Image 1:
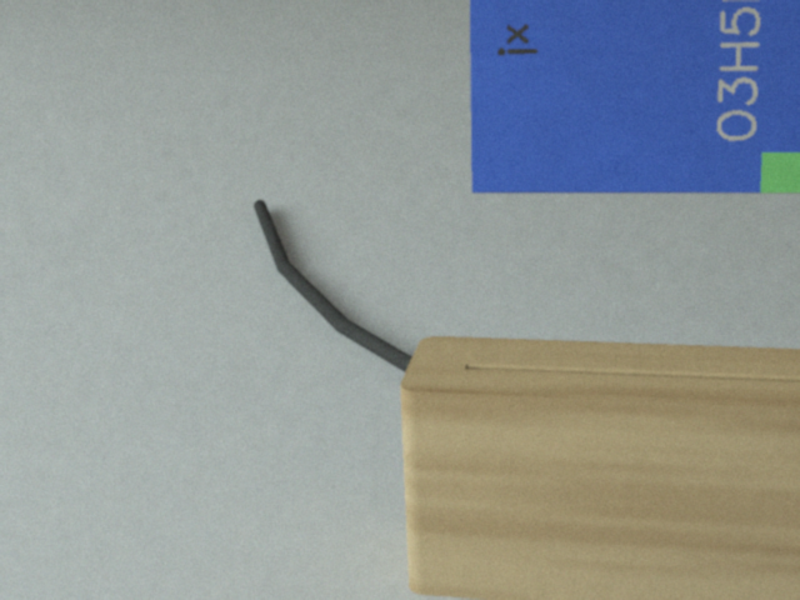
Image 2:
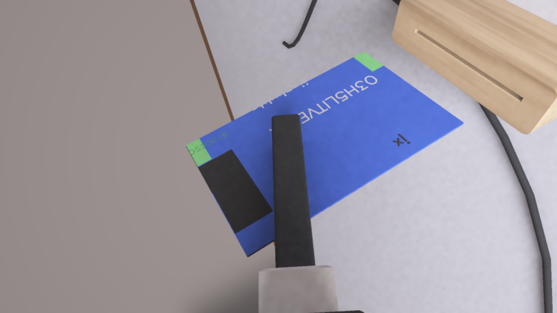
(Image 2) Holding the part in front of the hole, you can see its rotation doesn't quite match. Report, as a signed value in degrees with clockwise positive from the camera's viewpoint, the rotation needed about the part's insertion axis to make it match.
+3 degrees

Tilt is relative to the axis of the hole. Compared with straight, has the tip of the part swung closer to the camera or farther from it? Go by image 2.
closer

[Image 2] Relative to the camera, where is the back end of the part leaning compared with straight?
Away from the camera

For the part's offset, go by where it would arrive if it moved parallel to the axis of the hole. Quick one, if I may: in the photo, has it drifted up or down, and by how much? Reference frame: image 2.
Up, 1.2 mm

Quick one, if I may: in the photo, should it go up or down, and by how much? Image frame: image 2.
Down, 1.2 mm

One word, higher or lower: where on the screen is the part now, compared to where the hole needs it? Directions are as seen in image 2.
higher

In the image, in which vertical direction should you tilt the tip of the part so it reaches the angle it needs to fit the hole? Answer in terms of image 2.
Down

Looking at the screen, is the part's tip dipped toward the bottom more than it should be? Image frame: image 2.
No

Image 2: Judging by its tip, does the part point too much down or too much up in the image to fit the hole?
up
